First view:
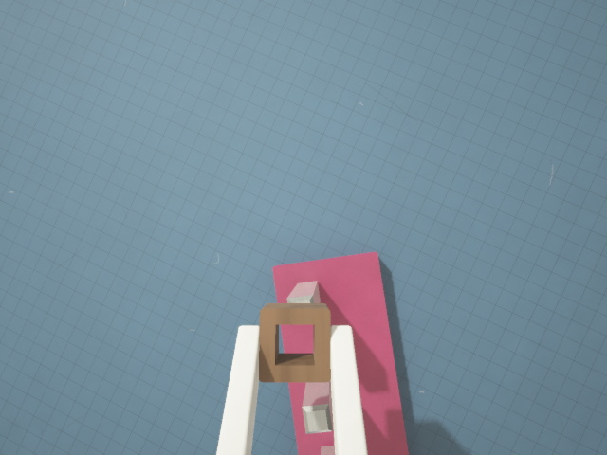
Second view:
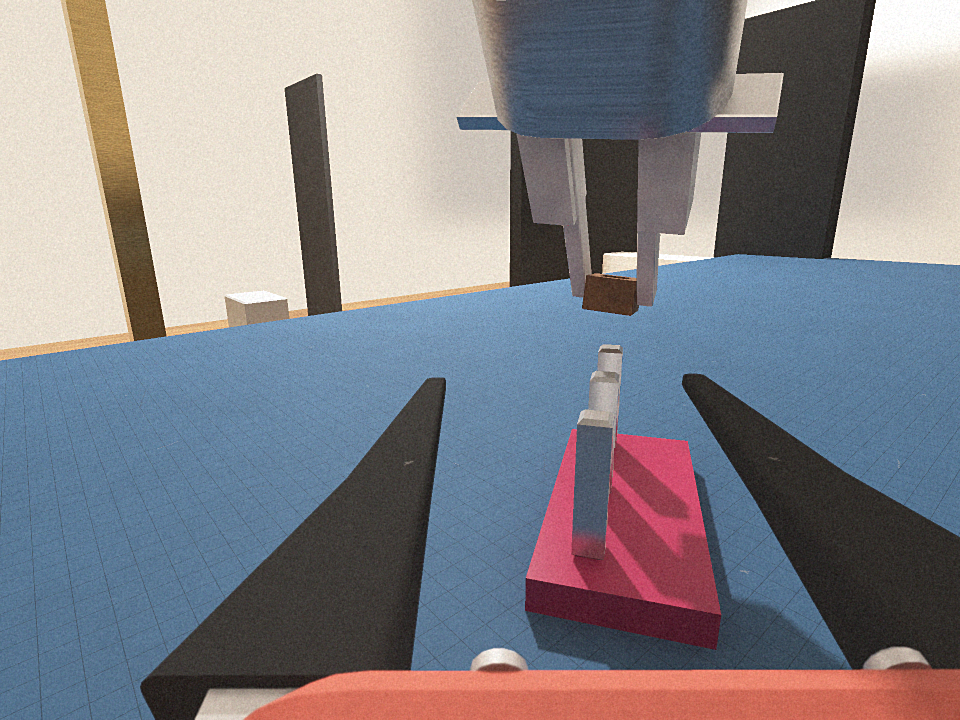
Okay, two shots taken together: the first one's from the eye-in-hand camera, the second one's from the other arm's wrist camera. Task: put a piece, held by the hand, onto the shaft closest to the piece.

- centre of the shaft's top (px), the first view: [301, 310]
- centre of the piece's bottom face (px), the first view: [296, 335]
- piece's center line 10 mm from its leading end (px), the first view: [295, 341]
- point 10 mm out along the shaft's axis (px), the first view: [299, 315]
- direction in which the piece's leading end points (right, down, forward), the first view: [0.00, 0.11, 0.99]
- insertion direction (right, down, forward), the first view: [0.07, 0.04, 1.00]
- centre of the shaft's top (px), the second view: [611, 346]
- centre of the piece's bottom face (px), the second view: [610, 309]
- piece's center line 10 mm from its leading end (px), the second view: [613, 289]
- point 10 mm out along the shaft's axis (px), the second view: [612, 327]
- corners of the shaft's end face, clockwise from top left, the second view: [603, 344], [619, 345], [619, 349], [602, 348]
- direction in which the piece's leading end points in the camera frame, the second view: [-0.09, 0.97, 0.24]
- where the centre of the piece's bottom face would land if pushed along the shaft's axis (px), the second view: [608, 349]
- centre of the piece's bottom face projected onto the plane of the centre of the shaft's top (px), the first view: [300, 322]
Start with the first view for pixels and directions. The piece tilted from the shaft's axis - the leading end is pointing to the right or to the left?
left
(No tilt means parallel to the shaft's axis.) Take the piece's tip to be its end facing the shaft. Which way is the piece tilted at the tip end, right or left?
Left
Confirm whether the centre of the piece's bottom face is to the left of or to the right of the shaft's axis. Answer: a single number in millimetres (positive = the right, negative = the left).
0
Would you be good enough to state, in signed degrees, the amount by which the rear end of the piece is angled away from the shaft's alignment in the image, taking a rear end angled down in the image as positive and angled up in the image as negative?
-4°
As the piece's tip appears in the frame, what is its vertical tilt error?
Tip tilted down
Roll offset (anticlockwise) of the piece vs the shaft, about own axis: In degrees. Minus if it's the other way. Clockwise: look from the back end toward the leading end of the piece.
-8
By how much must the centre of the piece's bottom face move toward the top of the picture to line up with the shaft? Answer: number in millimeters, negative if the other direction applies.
5
